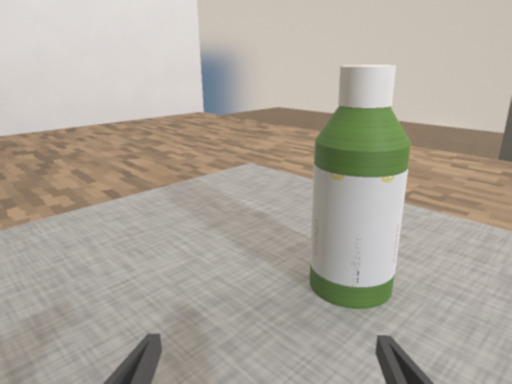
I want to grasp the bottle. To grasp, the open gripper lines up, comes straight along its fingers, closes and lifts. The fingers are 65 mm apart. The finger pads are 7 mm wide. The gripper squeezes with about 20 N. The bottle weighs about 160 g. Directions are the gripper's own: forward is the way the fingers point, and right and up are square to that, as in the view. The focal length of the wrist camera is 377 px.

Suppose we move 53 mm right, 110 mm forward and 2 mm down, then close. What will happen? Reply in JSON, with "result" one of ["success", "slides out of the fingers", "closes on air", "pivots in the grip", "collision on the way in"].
{"result": "success"}

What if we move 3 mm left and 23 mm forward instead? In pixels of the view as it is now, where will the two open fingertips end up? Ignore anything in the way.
[169, 296] and [349, 297]

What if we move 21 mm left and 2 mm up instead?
[93, 336] and [307, 338]
